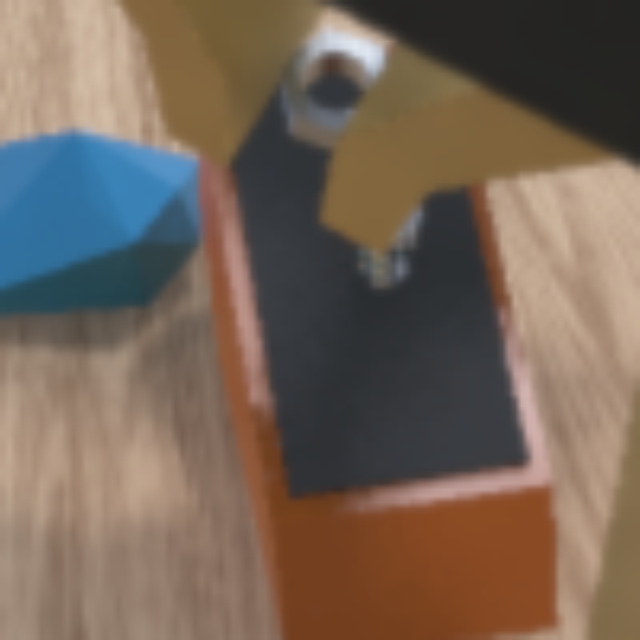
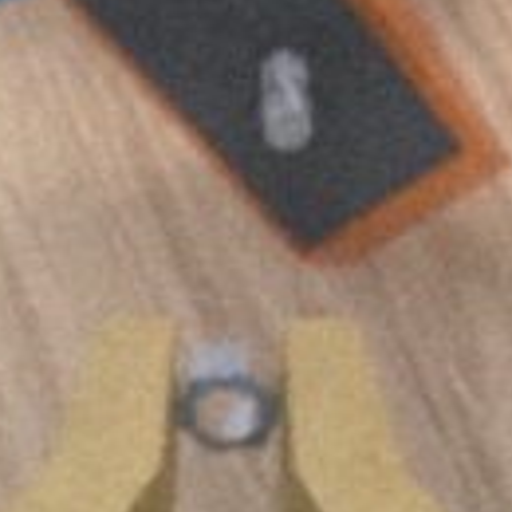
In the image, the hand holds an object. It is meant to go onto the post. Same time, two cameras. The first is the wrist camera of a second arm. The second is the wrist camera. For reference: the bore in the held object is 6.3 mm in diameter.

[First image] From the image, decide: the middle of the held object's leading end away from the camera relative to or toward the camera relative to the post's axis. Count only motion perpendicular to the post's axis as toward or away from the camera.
toward

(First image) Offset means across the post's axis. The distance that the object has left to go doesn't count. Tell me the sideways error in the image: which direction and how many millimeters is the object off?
Left, 9 mm

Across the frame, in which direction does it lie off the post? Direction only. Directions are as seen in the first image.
left
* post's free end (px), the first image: (395, 214)
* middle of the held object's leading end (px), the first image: (334, 102)
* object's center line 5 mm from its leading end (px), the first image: (337, 81)
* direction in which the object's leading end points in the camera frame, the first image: [0.08, 0.38, 0.92]
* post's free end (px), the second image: (287, 129)
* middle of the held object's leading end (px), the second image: (229, 379)
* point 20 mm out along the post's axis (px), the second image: (292, 209)
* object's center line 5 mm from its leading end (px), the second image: (227, 414)
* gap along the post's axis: 40 mm
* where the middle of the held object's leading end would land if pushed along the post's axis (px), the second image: (236, 181)
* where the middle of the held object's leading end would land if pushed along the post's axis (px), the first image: (313, 241)
